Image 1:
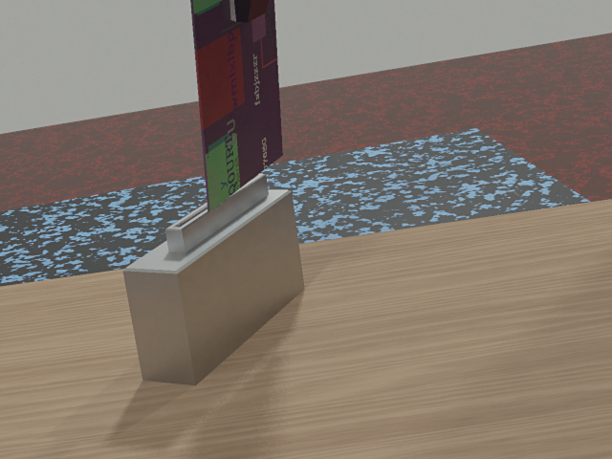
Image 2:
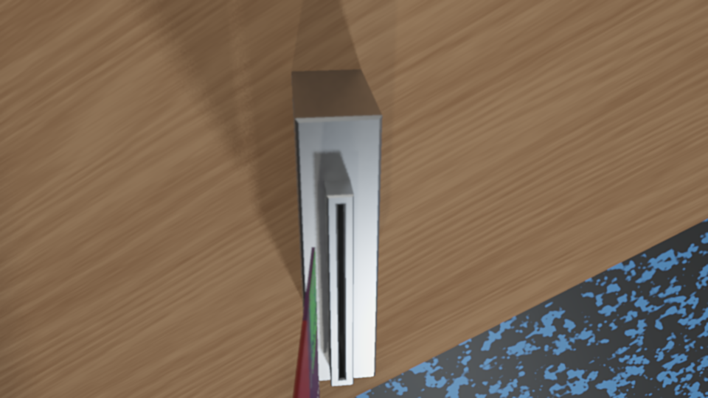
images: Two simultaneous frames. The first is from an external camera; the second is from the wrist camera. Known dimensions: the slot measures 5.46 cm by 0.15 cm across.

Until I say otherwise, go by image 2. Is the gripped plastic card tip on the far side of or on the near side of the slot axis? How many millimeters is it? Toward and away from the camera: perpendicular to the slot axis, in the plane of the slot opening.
9 mm to the far side
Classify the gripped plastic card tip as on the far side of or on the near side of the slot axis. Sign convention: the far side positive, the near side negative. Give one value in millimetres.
9
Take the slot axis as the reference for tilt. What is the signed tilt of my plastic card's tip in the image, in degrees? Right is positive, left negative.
6°
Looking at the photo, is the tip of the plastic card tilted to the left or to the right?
To the right.
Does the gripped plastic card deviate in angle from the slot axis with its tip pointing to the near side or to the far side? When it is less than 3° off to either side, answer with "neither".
far side
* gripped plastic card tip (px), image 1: (247, 182)
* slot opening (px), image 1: (218, 199)
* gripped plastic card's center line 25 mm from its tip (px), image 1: (242, 113)
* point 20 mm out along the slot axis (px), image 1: (209, 142)
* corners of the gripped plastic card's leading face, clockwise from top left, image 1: (209, 210), (279, 156), (281, 157), (212, 210)
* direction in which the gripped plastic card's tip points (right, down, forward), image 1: [0.04, 0.91, 0.41]
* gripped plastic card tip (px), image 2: (316, 339)
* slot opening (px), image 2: (341, 299)
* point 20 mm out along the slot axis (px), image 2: (350, 355)
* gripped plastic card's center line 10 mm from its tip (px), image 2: (314, 365)
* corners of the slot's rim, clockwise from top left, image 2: (337, 208), (344, 208), (345, 377), (339, 377)
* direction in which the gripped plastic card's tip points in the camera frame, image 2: [0.00, -0.42, 0.91]
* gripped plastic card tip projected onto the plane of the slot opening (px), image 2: (315, 330)
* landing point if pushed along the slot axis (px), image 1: (248, 191)
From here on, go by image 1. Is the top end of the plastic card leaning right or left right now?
Right
